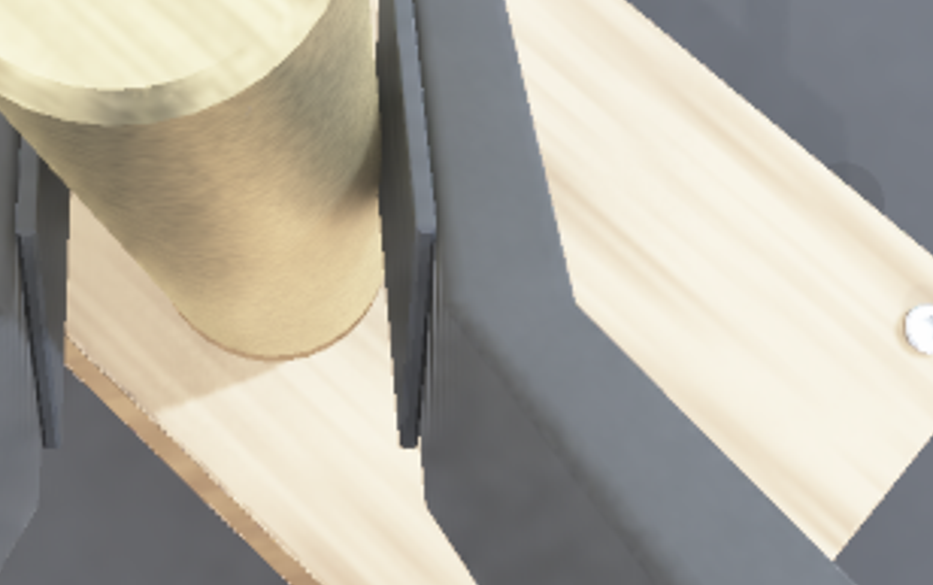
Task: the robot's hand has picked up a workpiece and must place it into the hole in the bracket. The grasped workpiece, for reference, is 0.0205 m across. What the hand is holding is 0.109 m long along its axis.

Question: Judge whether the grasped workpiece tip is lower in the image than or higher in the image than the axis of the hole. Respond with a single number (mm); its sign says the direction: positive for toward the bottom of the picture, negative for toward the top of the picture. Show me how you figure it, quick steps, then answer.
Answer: Tip at (271, 235), hole at (270, 241)
Gap along the axis ≈ 4.7 mm
Pushed straight in, it lands at (270, 242)
Its miss has a component of 1.0 px toward the bottom of the picture
Scale that way ≈ 11.41 px/mm
Offset = 1.0 / 11.41 = 0.1 mm
=> +0.1
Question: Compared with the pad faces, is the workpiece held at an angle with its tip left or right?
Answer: Right
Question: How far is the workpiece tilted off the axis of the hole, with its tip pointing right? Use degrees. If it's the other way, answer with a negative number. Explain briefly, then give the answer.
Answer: Tip at (271, 235)
50 mm back along its center line: (226, 131)
If it were straight, that would be at (285, 132)
The difference has a component of 58.6 px left
At about 15.01 px/mm, that's 58.6 / 15.01 = 3.9 mm
Its tail end leans asin(3.9 / 50) = 4° that way, so its tip points right
=> +4
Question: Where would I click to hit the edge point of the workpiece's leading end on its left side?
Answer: (169, 237)
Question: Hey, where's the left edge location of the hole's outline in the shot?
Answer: (154, 242)
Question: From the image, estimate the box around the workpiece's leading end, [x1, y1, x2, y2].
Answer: [169, 132, 375, 341]
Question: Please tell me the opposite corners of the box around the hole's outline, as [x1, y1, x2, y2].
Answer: [155, 126, 387, 361]
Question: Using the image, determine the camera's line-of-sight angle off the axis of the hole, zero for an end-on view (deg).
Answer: 8°
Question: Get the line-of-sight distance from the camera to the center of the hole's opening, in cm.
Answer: 20.8 cm
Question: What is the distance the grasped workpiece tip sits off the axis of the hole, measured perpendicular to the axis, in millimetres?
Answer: 0.1 mm
